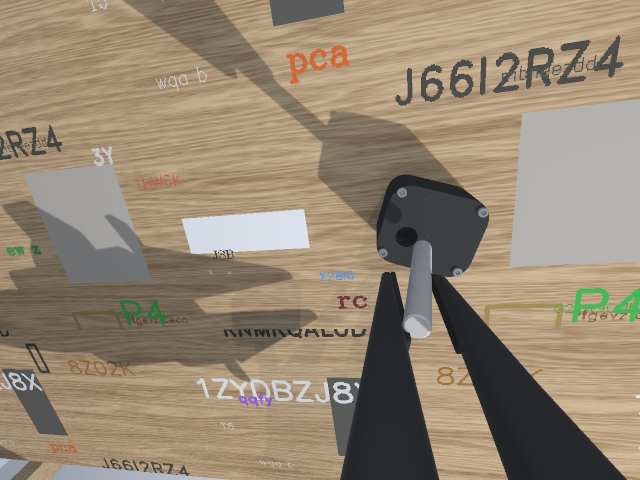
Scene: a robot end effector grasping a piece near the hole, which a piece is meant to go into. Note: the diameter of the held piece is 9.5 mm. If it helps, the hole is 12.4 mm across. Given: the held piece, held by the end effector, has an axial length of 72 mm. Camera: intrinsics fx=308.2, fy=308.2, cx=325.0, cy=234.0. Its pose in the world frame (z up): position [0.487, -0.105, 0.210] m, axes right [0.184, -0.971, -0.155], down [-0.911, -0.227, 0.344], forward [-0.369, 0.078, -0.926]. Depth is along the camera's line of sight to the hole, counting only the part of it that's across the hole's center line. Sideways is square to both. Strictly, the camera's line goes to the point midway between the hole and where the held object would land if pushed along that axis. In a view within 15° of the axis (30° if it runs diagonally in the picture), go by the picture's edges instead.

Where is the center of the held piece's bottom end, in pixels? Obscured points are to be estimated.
[422, 248]
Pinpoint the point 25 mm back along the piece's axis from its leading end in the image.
[421, 267]
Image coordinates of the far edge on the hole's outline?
[409, 246]
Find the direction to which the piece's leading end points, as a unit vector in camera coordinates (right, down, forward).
[0.31, -0.33, 0.89]
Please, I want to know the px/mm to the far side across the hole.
1.6
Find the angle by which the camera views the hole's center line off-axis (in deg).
21
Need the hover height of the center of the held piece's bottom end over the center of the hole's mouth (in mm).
12.7
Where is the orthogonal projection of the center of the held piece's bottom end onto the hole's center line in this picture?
[408, 245]
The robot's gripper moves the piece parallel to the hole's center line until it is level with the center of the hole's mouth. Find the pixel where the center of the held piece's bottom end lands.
[419, 239]
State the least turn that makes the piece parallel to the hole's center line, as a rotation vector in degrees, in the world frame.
[9, 1, 0]
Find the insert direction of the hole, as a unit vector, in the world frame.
[0.00, 0.00, -1.00]
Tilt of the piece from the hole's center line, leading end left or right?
Right
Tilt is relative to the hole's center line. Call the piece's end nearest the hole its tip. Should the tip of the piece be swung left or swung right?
It should be swung left.
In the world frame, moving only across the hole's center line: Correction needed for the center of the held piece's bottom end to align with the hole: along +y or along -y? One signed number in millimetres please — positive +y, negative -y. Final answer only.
7.6
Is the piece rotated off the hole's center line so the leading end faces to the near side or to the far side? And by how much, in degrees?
3 degrees to the far side
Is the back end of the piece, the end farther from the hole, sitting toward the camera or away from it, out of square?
Toward the camera
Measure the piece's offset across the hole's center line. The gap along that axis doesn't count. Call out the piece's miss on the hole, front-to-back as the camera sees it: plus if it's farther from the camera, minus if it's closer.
+3.8 mm
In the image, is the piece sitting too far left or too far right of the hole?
Right
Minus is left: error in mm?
6.6 mm
